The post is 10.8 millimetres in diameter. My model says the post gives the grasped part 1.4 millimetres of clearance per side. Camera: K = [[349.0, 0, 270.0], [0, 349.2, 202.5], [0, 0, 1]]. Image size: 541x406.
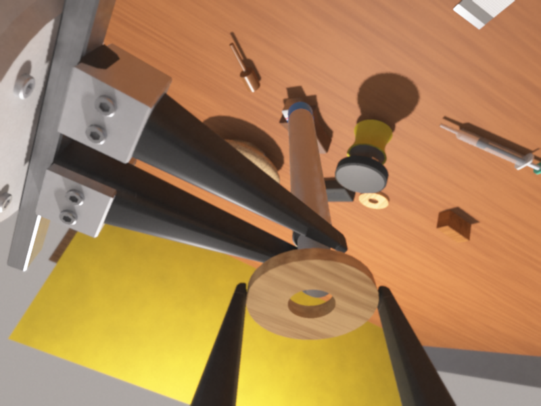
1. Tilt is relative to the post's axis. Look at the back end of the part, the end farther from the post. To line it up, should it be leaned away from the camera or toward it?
Toward it
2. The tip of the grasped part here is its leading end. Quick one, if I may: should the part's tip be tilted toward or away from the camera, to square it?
Away
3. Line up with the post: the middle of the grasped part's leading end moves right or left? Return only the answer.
right
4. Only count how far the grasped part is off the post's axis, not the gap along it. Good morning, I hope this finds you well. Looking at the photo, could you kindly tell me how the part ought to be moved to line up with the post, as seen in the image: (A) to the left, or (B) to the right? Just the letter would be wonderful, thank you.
B
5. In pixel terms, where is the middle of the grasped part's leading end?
(310, 291)
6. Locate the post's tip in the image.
(318, 289)
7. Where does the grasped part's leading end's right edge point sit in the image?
(375, 287)
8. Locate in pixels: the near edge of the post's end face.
(317, 281)
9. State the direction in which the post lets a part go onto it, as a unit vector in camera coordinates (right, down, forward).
[0.03, -0.60, 0.80]
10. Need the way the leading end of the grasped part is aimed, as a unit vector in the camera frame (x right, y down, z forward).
[0.02, -0.62, 0.78]
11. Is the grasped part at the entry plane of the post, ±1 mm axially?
yes
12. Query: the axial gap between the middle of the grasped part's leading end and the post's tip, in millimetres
1
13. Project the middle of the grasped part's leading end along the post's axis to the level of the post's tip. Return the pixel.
(310, 289)
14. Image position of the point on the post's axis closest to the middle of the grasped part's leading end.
(318, 291)
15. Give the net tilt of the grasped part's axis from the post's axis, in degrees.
2
